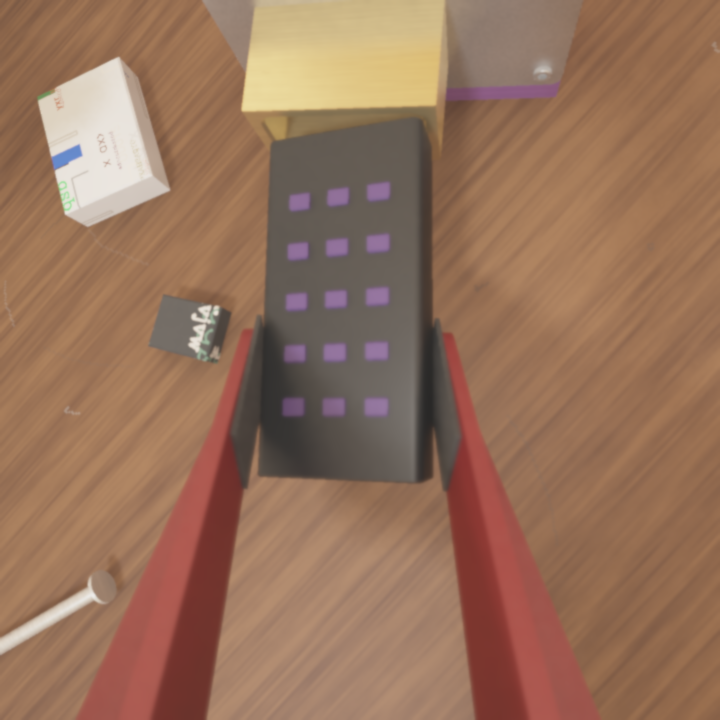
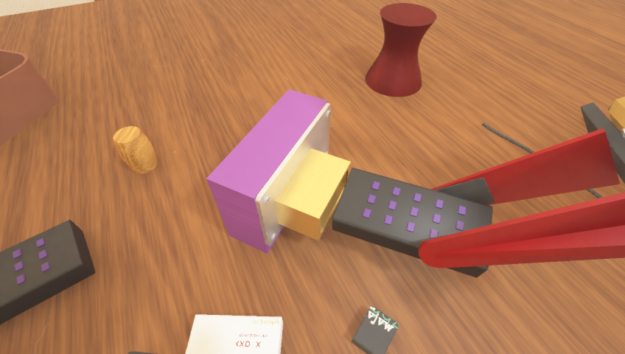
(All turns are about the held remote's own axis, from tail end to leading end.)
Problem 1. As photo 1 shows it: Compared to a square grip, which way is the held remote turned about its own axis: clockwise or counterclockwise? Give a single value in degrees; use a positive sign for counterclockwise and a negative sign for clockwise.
19

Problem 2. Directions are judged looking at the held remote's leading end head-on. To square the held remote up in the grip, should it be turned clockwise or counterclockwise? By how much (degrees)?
Counterclockwise, 19°

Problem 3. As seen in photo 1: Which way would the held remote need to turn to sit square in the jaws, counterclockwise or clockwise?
Clockwise

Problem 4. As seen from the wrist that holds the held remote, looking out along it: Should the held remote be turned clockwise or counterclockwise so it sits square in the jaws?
Clockwise
